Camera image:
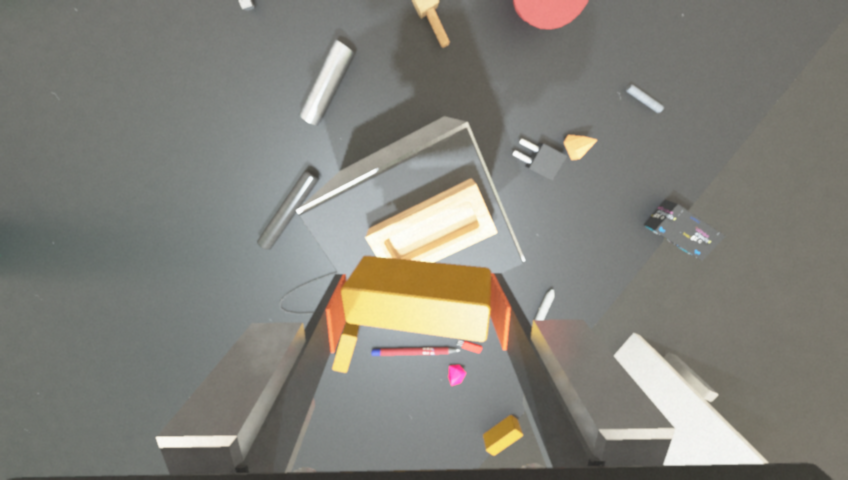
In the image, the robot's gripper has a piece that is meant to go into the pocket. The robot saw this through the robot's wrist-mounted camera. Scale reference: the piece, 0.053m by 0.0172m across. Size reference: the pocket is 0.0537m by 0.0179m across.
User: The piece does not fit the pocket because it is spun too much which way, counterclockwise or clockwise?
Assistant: clockwise

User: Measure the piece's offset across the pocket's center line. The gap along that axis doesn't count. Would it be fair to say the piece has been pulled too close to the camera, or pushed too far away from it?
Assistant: pulled

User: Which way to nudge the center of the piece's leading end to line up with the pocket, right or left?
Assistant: right

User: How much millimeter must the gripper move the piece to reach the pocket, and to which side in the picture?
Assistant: 6 mm to the right

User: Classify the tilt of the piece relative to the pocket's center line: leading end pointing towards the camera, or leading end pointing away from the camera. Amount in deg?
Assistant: 6° towards

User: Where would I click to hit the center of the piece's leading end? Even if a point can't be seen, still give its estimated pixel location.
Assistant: (424, 277)

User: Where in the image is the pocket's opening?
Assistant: (431, 235)

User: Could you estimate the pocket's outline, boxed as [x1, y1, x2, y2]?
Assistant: [381, 200, 482, 267]

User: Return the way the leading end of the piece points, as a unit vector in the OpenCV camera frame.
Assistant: [0.19, -0.48, 0.85]

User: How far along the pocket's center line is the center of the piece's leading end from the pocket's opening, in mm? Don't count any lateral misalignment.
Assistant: 50 mm

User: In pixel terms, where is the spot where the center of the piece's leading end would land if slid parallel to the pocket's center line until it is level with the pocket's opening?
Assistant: (420, 234)

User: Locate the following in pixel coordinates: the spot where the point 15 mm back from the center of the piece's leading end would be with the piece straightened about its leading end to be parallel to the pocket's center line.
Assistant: (426, 297)

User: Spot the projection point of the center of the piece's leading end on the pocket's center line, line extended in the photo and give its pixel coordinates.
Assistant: (439, 279)
